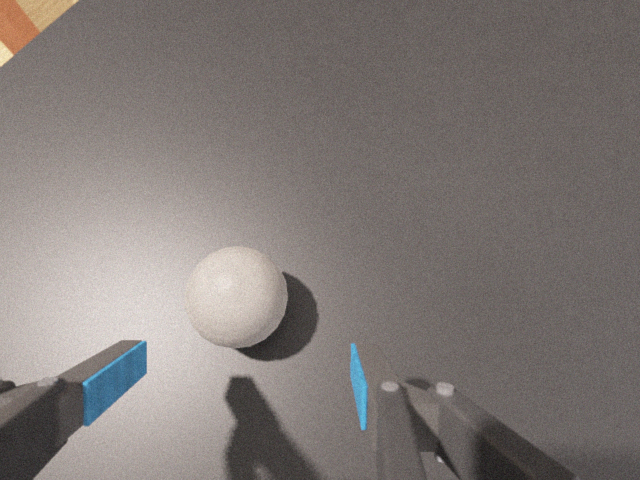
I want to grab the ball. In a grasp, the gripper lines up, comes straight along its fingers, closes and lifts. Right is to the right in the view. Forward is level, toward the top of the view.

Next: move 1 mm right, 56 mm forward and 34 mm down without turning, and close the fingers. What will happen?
A finger catches its edge, and pushes it aside.

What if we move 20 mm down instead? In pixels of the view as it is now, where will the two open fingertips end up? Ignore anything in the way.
(166, 360) and (346, 363)

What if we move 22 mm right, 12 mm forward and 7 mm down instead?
(211, 327) and (400, 330)
